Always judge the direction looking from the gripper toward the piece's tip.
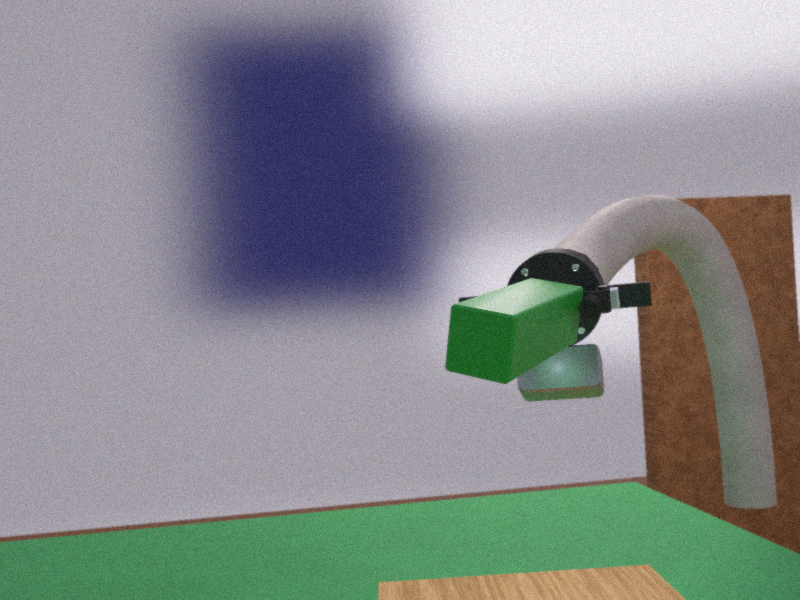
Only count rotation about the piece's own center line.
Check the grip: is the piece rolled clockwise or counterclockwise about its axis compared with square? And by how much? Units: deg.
Counterclockwise, 13°
